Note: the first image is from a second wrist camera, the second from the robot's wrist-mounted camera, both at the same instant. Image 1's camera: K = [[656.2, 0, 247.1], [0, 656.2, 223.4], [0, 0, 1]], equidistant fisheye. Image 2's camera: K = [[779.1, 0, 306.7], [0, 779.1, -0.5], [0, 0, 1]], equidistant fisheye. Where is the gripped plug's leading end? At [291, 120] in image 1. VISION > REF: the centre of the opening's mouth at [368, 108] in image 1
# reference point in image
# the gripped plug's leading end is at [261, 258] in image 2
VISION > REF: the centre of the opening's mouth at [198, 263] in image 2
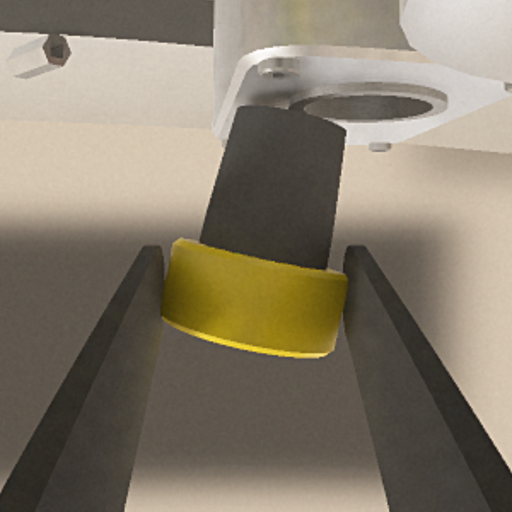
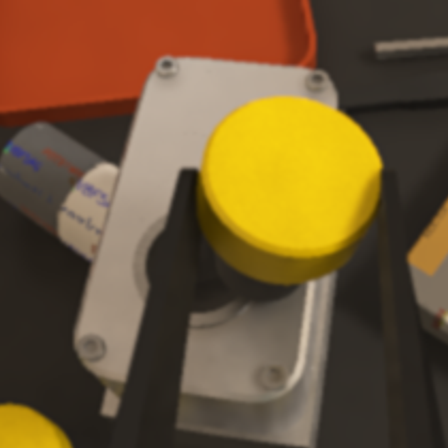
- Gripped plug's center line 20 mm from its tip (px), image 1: [268, 229]
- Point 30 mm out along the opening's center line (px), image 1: [370, 275]
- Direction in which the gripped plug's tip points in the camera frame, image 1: [0.21, -0.98, 0.01]
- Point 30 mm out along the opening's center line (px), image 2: [176, 200]
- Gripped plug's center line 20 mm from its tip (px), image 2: [277, 218]
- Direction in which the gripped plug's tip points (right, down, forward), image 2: [-0.20, 0.66, 0.72]
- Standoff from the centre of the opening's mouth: 0.0023 m
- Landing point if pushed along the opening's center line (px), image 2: [262, 262]
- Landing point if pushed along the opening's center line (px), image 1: [291, 108]
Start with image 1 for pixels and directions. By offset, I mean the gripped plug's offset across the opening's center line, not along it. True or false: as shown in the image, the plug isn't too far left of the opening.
False
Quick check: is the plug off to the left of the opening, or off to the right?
It's off to the left.
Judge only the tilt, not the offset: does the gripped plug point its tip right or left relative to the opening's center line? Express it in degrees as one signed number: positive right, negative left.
+12
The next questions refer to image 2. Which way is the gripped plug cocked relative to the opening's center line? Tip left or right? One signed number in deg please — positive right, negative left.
-12
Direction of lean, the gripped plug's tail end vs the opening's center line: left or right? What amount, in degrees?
12° right
